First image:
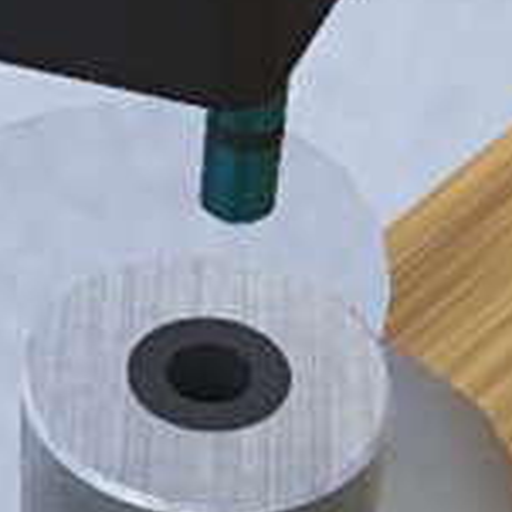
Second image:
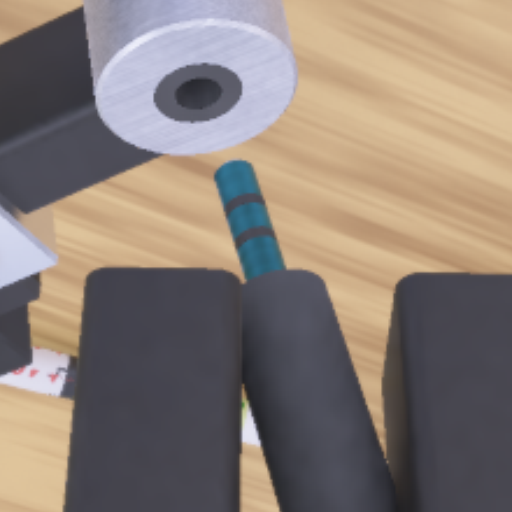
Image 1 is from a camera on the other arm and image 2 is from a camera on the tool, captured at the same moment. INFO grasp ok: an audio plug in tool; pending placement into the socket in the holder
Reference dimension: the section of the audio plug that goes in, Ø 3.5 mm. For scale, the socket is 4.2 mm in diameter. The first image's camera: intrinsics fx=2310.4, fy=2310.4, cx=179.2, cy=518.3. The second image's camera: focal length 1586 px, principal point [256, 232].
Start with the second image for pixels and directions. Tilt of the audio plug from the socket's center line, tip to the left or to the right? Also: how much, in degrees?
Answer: Left, 6°

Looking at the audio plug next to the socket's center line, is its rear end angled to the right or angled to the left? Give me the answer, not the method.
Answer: Right

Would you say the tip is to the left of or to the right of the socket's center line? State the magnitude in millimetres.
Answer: Right, 1.7 mm

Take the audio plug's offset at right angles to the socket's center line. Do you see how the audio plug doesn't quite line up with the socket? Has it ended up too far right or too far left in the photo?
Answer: It's ended up too far right.

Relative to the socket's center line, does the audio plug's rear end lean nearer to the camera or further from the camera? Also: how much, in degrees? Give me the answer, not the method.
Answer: Nearer, 1°
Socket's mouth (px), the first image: [209, 373]
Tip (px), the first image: [236, 210]
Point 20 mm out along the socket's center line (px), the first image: [239, 23]
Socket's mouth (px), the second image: [198, 93]
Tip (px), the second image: [232, 168]
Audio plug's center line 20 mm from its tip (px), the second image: [294, 363]
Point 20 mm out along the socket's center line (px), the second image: [231, 281]
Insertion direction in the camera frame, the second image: [-0.15, -0.81, 0.57]
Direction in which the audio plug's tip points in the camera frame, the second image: [-0.25, -0.78, 0.58]
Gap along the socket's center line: 8.7 mm
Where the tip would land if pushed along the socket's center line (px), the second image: [217, 90]
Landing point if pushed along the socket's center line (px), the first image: [223, 351]
